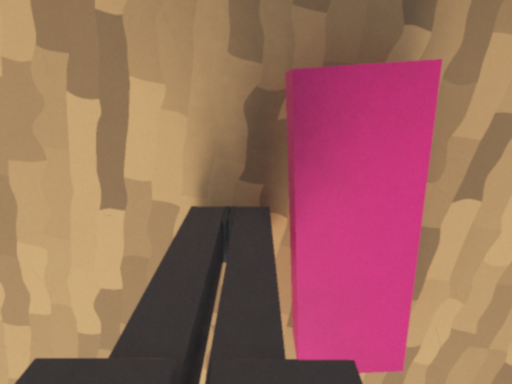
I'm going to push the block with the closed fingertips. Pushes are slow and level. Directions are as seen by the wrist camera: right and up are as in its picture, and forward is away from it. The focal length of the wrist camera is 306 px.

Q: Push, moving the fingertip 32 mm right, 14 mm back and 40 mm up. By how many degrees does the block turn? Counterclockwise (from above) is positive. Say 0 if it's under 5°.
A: -21

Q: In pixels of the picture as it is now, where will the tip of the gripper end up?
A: [320, 114]

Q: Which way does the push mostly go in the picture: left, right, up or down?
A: up

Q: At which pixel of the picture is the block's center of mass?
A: [347, 231]

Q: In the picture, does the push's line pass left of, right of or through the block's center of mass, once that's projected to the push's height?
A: Left of it

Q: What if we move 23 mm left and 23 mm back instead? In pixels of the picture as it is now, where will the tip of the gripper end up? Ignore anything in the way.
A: [154, 233]

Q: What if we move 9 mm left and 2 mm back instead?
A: [208, 226]
